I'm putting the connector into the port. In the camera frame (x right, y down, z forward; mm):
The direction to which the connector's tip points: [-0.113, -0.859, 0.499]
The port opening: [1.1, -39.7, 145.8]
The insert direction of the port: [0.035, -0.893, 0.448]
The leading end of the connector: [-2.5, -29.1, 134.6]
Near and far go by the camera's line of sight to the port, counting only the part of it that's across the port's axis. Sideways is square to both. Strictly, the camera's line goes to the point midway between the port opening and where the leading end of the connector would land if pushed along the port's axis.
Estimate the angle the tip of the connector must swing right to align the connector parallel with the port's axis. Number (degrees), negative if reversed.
8
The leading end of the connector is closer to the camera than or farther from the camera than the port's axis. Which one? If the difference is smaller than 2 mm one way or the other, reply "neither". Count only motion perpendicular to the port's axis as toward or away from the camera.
closer
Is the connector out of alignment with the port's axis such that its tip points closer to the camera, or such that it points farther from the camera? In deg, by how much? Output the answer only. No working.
farther, 4°
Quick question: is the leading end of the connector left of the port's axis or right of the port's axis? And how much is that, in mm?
left, 3.3 mm
